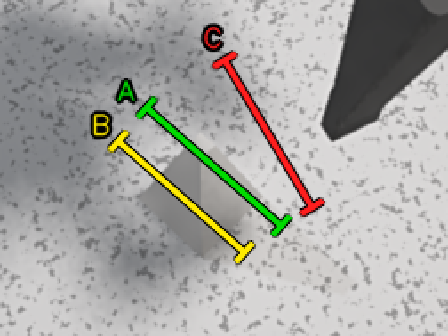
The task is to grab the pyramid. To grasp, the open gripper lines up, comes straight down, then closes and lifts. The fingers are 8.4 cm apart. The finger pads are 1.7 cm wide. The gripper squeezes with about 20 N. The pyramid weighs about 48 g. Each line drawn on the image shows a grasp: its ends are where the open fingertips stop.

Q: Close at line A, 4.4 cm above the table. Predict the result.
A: It's held firmly, and lifts cleanly.
